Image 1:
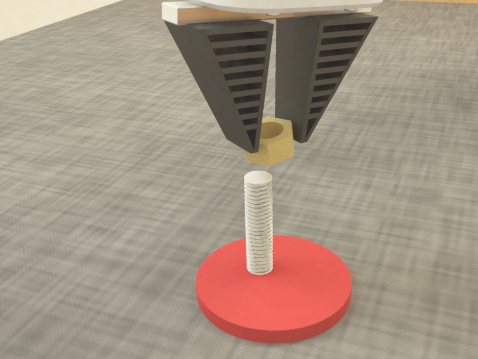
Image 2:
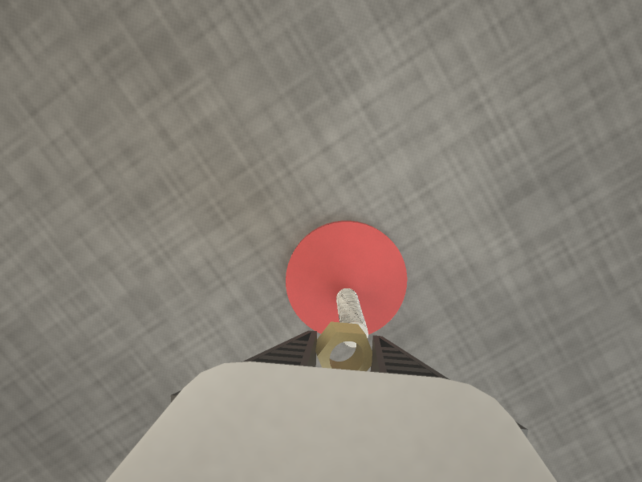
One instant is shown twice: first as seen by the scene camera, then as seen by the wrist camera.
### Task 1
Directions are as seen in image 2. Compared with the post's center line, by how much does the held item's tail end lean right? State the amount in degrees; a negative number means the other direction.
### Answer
11
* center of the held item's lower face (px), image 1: (270, 151)
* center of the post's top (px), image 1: (258, 176)
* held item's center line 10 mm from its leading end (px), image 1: (267, 130)
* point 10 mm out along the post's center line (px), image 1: (257, 154)
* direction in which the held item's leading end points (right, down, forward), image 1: [0.15, 0.80, 0.58]
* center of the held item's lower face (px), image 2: (340, 345)
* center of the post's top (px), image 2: (354, 335)
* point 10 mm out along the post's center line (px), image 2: (357, 346)
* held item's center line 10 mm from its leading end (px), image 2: (346, 358)
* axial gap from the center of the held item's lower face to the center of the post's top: 9.4 mm
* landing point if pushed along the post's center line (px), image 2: (339, 335)
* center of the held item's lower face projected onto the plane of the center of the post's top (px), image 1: (270, 172)
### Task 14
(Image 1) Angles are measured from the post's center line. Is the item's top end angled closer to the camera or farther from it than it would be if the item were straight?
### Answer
It's angled closer to the camera.
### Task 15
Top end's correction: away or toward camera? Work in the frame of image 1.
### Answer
away
